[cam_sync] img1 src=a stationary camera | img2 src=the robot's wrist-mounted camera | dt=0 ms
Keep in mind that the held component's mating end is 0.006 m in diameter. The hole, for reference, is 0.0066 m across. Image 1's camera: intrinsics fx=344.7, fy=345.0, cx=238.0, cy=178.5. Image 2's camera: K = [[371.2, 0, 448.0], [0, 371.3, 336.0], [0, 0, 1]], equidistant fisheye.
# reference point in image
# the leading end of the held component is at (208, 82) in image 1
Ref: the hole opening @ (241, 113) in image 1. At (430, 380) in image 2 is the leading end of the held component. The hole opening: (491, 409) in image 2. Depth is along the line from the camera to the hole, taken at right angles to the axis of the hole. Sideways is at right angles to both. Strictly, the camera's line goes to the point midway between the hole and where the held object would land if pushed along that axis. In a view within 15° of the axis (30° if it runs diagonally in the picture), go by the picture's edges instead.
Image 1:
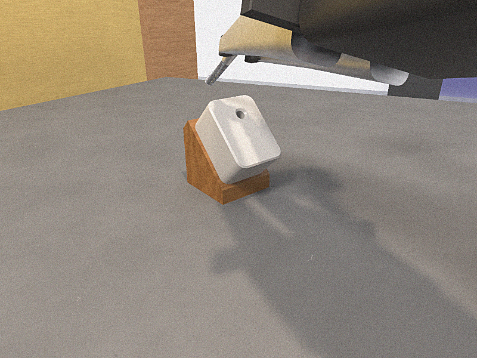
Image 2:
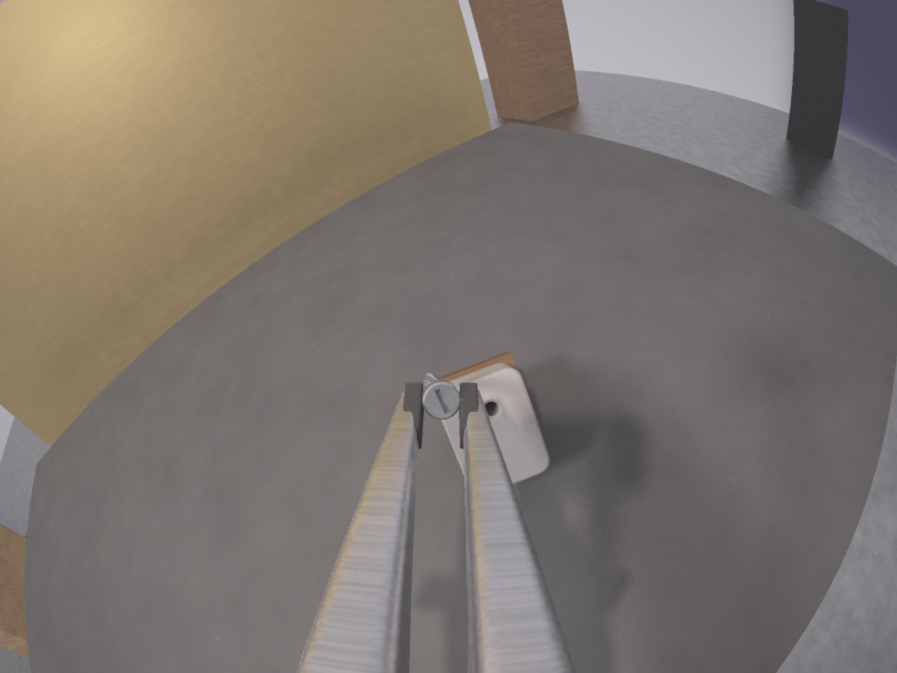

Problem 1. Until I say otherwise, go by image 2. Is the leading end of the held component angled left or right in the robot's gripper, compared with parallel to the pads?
left
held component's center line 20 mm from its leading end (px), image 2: (435, 388)

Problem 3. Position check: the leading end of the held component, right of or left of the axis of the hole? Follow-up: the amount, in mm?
26 mm left

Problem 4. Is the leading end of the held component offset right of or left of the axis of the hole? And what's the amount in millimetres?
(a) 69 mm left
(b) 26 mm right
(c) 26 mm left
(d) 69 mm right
c
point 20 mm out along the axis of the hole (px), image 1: (255, 96)
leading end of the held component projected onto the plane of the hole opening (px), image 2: (431, 377)
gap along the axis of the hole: 9 mm
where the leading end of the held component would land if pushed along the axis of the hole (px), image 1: (203, 90)
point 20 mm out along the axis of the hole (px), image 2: (497, 420)

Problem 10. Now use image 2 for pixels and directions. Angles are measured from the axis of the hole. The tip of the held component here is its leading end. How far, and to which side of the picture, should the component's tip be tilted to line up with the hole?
8° to the right

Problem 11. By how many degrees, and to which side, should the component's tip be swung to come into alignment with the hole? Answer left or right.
8 degrees, right

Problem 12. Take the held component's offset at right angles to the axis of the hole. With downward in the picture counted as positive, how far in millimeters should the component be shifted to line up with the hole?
+14 mm

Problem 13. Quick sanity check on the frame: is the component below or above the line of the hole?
Above

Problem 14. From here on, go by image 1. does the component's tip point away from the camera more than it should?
no

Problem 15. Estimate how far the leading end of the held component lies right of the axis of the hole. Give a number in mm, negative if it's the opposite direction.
-29

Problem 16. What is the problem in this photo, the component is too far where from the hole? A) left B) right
A
